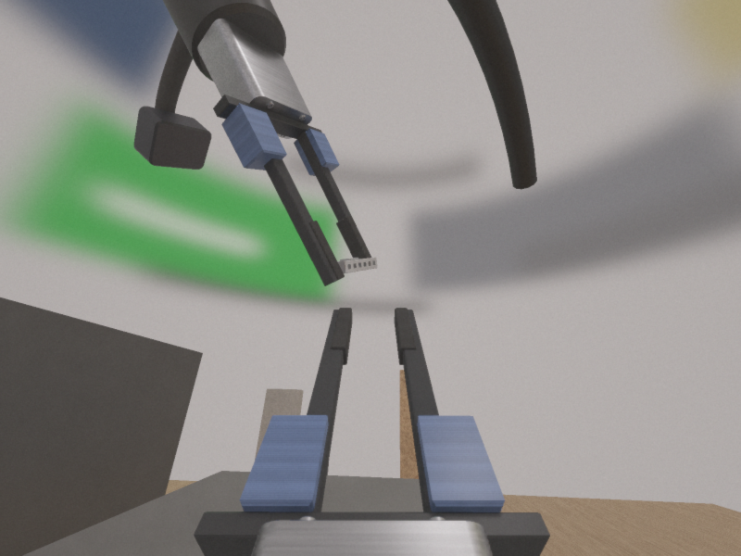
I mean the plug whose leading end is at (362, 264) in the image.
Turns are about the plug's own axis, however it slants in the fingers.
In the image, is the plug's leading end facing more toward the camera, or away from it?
toward
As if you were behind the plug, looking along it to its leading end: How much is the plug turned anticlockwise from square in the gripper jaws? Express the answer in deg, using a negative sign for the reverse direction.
8
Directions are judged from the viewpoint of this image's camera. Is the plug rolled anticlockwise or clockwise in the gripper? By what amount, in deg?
clockwise, 8 degrees
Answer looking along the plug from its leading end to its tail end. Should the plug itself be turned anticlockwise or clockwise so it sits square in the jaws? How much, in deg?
anticlockwise, 8 degrees
